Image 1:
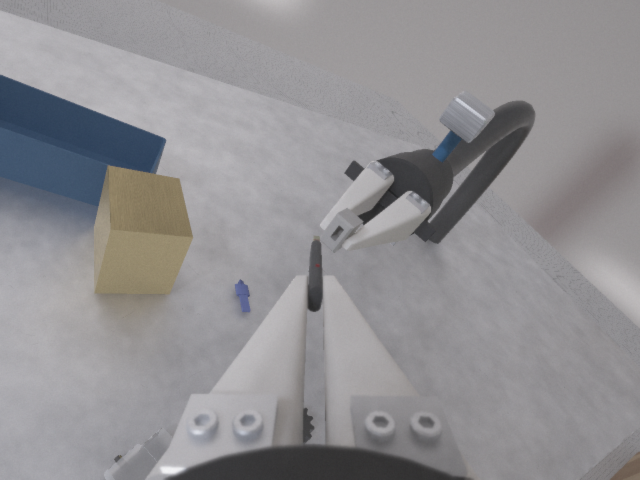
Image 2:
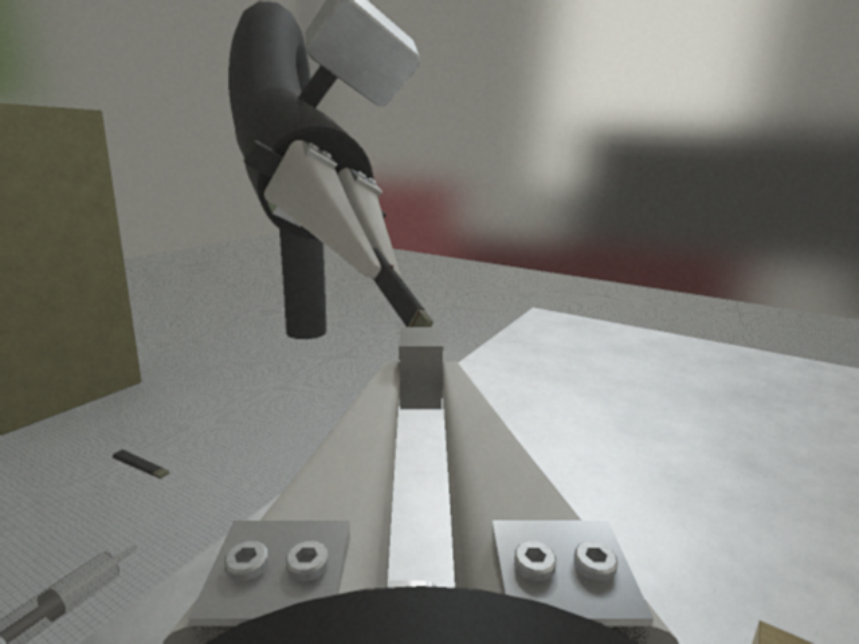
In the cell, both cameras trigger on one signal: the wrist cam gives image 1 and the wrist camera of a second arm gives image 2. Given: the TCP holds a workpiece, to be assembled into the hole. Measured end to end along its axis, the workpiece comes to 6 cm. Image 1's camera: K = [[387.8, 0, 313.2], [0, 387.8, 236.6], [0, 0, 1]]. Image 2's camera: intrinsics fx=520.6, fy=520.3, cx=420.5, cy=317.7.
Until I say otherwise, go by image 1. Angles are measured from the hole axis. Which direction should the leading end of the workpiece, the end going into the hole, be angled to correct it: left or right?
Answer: right
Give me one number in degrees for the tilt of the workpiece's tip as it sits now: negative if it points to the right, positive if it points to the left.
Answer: +26.8°
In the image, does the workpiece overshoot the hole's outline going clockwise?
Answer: No.
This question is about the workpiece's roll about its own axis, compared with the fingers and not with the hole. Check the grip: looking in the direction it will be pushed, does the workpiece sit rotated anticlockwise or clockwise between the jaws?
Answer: It sits rotated clockwise between the jaws.
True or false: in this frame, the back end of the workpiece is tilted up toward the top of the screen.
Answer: False
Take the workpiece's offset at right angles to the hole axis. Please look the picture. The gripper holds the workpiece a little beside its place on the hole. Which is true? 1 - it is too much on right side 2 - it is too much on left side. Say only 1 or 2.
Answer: 2
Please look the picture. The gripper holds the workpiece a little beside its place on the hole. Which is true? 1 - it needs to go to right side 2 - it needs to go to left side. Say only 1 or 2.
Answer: 1
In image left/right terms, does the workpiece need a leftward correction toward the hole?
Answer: No
